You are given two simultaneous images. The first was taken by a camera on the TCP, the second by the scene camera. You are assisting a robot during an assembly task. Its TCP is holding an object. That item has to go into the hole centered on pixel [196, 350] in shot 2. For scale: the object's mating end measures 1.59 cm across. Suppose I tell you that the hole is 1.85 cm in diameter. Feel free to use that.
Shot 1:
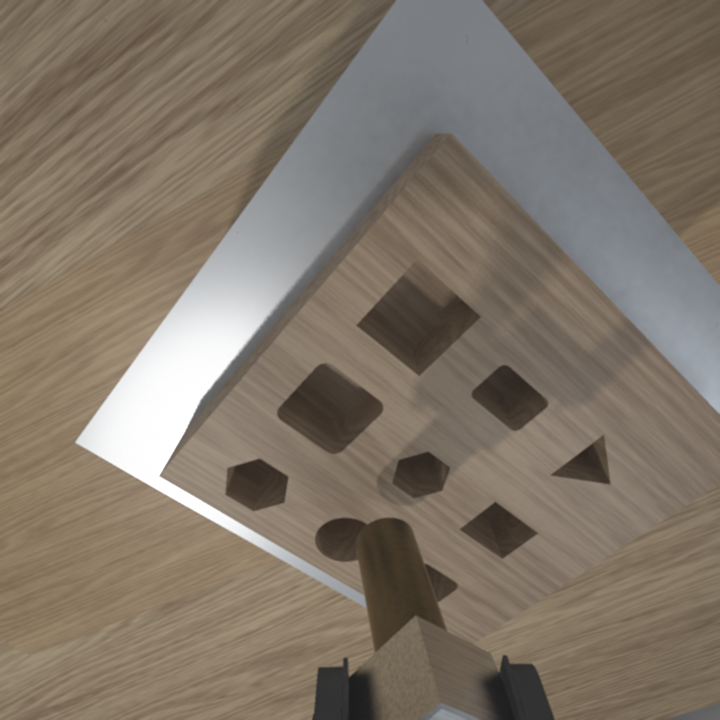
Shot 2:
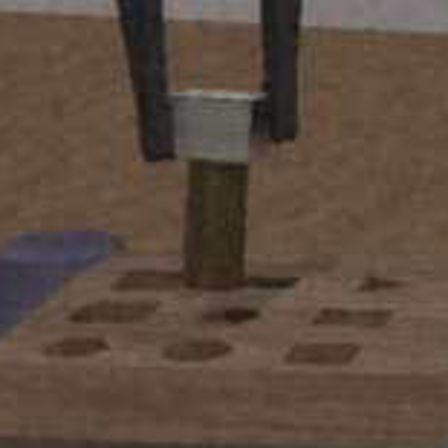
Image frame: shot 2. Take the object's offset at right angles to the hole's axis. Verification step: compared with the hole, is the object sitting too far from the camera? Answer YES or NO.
YES

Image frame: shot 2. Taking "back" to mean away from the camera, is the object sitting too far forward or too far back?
too far back

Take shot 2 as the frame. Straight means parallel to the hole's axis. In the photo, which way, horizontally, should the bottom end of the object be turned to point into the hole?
Right

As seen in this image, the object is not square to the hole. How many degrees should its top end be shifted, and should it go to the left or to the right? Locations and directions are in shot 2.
6 degrees, to the left

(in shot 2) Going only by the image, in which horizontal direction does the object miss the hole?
Rightward

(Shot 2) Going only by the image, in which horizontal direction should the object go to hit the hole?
Leftward

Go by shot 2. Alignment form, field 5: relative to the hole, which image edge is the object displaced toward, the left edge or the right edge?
Right edge

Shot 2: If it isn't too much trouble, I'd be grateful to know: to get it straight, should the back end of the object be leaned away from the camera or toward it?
Toward

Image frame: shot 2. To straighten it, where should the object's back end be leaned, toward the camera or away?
It should be leaned toward the camera.
